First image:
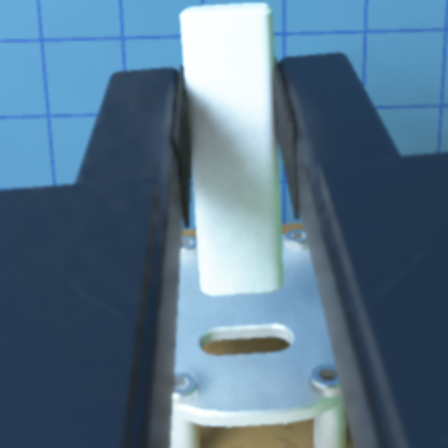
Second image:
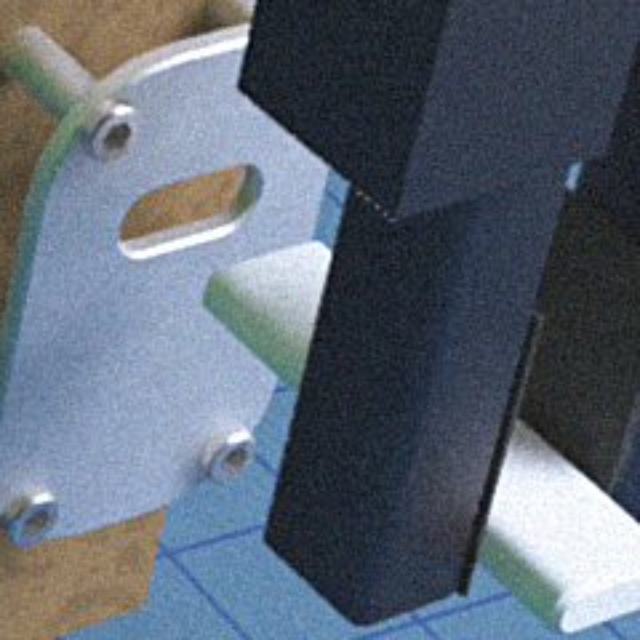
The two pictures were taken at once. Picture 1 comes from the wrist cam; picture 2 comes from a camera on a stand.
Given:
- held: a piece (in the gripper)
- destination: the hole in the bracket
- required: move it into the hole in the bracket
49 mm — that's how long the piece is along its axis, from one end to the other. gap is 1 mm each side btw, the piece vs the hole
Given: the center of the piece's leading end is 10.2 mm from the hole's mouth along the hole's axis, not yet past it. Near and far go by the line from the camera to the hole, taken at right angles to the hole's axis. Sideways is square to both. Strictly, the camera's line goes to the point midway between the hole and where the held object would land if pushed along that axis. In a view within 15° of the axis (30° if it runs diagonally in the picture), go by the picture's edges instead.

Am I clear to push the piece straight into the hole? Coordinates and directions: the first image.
Yes. It's lined up and straight, so slide it straight in.
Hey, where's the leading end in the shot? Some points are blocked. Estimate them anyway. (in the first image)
x=242, y=287
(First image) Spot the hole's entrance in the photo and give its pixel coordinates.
x=245, y=339
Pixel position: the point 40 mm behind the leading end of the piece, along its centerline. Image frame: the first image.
x=229, y=61
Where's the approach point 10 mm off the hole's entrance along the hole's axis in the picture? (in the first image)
x=242, y=289
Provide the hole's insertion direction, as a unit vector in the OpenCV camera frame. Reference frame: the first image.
[0.06, 0.95, 0.30]
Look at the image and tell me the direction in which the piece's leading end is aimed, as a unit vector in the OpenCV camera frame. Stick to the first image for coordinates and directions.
[0.06, 0.95, 0.30]
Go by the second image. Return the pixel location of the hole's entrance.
x=191, y=210
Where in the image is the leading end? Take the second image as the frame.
x=259, y=272
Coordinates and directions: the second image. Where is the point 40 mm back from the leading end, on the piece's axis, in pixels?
x=551, y=537
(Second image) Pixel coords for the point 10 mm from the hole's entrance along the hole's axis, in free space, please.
x=257, y=271
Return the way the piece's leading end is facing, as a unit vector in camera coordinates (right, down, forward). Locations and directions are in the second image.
[-0.50, -0.51, 0.70]
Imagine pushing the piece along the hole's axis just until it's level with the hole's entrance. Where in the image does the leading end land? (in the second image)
x=191, y=210
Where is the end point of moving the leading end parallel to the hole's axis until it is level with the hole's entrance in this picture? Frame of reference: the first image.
x=245, y=339
